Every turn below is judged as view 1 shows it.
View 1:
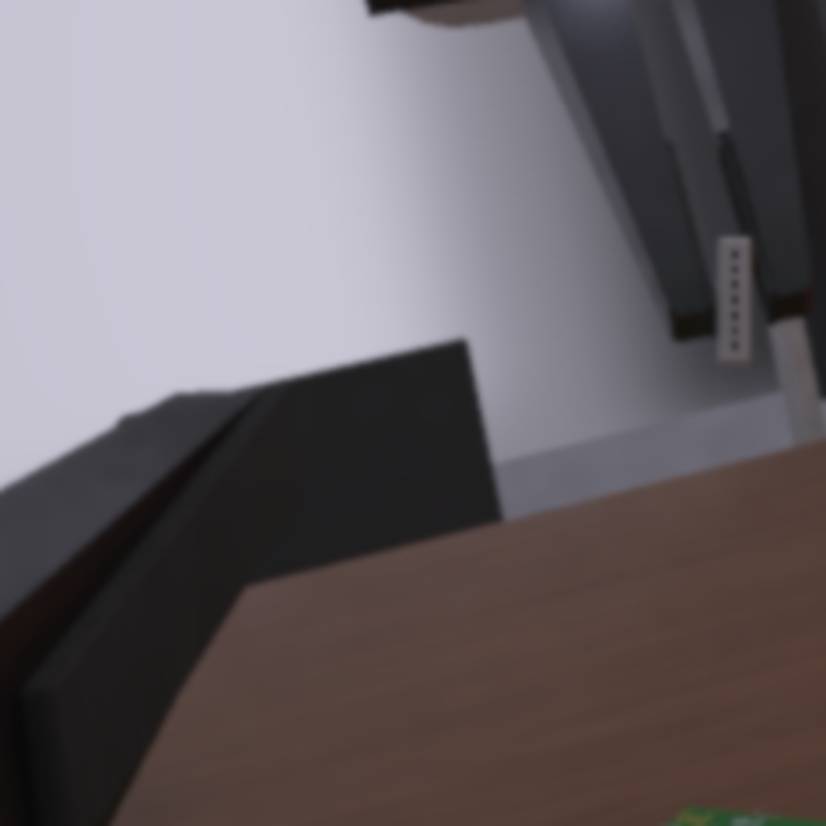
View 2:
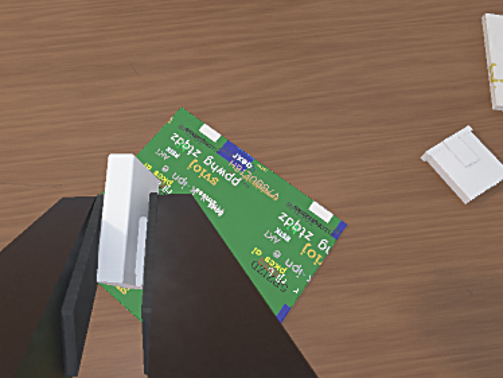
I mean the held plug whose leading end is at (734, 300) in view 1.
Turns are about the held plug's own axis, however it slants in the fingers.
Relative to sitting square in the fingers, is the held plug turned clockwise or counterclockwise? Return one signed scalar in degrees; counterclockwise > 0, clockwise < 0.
-12
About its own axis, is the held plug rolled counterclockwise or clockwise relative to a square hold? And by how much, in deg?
clockwise, 12°
